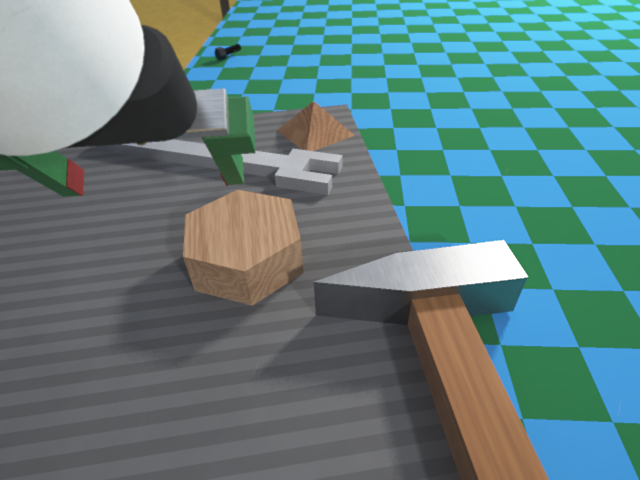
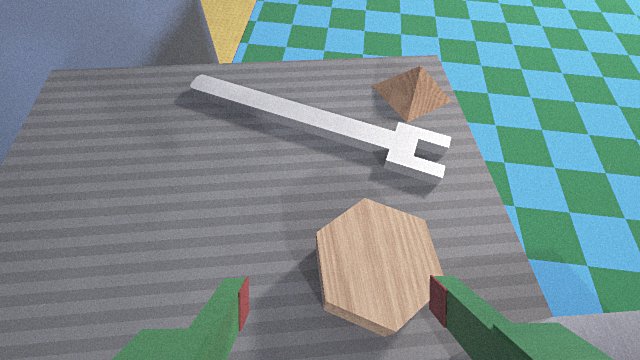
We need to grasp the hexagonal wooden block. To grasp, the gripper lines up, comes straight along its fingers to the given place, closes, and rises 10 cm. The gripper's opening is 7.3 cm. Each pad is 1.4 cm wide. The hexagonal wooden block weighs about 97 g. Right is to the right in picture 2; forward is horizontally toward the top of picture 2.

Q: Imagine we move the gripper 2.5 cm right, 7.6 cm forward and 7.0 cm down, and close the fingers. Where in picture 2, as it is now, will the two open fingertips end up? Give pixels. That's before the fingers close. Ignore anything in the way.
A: (313, 203) and (413, 202)

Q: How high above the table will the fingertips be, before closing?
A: 2.8 cm

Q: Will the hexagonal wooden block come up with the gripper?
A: No.

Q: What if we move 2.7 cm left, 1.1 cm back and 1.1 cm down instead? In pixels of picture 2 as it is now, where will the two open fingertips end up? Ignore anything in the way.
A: (183, 327) and (360, 324)

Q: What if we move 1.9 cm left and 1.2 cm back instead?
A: (194, 326) and (385, 323)
